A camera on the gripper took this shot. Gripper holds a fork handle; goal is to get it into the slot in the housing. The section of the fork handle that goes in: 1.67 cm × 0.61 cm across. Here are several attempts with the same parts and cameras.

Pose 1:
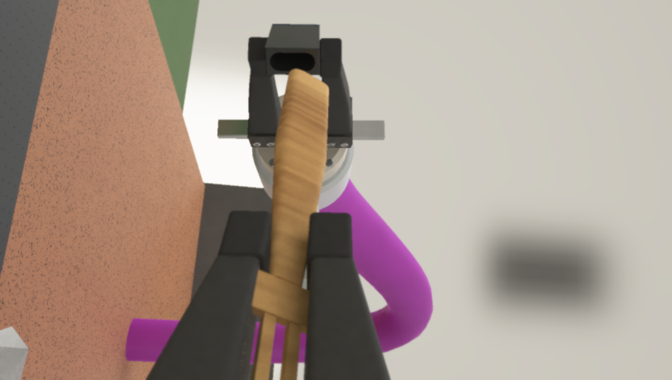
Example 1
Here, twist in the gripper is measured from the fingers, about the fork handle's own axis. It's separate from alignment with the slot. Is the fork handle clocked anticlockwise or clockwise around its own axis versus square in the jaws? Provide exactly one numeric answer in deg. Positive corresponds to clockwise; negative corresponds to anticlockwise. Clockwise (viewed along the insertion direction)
29.1

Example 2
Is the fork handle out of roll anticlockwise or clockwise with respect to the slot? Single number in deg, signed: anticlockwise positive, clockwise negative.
-29.1

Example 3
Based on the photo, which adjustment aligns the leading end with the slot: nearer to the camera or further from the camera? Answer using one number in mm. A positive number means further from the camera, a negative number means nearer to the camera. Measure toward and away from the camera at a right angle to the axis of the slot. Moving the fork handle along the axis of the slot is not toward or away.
-2.2

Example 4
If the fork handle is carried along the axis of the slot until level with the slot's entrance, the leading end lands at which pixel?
x=309, y=69

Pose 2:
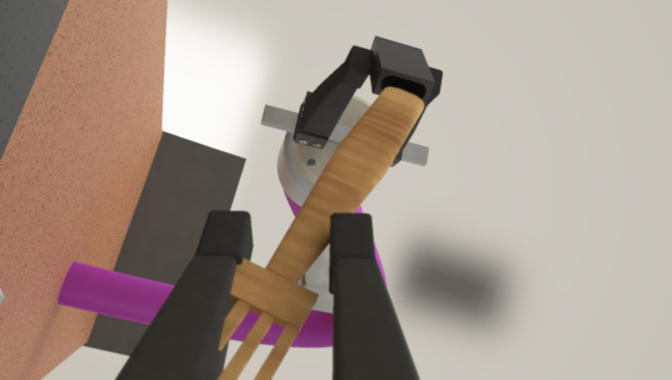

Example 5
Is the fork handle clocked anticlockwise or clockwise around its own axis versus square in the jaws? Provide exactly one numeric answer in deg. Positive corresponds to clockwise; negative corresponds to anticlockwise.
14.1

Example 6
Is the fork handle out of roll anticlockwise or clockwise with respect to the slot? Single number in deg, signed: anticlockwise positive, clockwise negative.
1.2

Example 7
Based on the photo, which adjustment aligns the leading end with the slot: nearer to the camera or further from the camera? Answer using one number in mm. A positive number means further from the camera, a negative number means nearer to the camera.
-1.7

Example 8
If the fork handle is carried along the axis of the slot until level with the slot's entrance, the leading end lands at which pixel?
x=404, y=92

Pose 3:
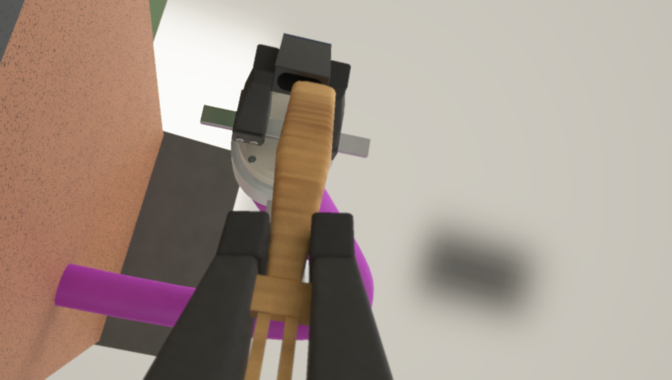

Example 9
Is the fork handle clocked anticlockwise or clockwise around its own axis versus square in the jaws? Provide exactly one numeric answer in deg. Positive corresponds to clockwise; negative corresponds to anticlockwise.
9.5

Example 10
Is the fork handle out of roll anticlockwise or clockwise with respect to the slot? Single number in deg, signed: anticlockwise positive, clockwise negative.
2.4

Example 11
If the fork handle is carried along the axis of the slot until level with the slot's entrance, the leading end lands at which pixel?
x=314, y=85

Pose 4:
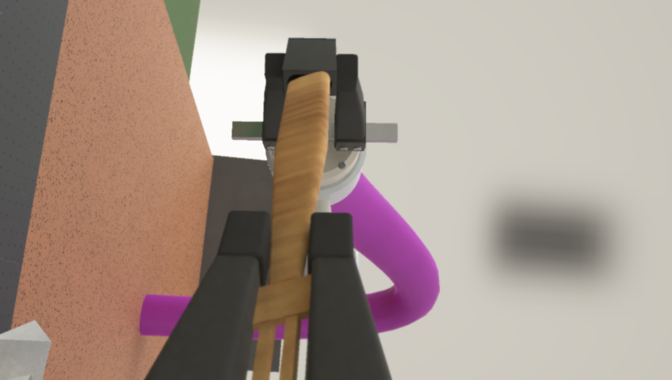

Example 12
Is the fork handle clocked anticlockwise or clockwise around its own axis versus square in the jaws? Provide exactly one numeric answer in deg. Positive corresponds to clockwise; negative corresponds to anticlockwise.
-20.6

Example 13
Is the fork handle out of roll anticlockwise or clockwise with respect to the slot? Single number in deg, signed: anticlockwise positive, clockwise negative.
20.6

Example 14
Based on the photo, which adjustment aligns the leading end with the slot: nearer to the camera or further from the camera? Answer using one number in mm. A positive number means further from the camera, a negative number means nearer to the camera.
5.2

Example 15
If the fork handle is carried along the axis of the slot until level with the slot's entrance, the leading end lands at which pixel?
x=309, y=71

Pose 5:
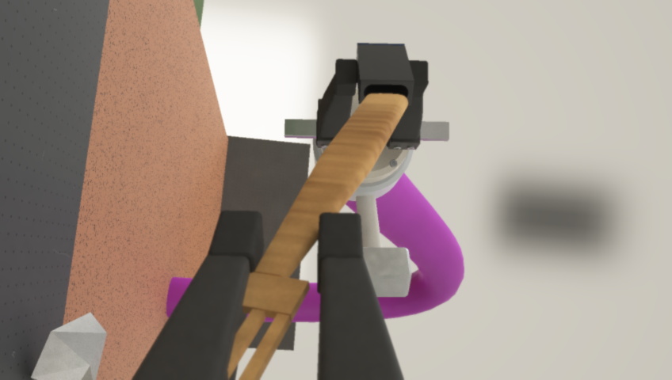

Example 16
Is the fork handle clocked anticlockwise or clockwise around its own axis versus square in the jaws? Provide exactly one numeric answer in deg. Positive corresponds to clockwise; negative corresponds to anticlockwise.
-5.8

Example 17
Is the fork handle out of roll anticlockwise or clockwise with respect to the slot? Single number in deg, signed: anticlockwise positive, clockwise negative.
6.8

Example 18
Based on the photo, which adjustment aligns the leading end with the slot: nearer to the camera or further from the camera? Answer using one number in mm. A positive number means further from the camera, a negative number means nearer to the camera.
3.7

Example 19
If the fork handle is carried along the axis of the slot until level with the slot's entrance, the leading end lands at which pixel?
x=386, y=84

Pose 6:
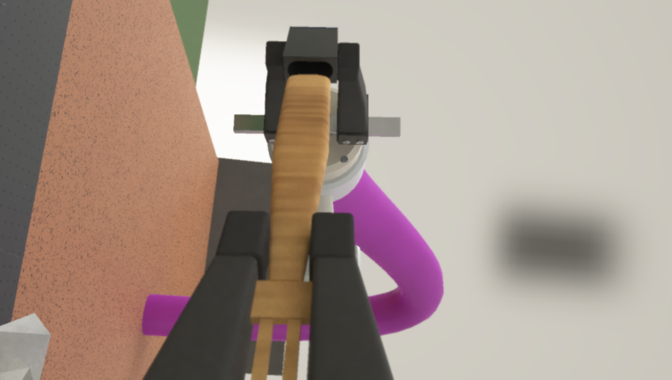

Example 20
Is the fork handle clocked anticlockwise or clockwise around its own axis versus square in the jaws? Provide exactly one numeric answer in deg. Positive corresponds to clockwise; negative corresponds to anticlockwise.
0.0

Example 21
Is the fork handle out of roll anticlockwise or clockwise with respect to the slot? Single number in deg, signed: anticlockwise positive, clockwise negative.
0.0

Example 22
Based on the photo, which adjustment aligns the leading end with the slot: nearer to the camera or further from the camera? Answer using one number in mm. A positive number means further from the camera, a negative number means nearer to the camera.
0.0

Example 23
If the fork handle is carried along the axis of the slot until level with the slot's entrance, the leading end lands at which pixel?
x=310, y=70

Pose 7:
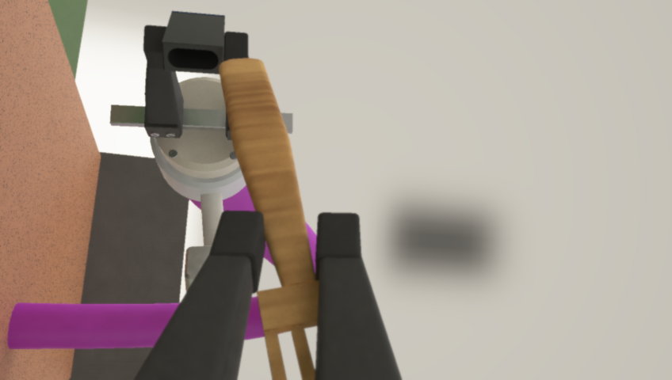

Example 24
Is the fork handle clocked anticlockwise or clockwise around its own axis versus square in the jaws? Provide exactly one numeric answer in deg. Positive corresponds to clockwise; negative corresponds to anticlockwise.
0.9

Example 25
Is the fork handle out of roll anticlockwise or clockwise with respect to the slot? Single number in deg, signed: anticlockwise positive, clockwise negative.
6.5

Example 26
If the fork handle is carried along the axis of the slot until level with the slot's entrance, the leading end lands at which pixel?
x=240, y=60
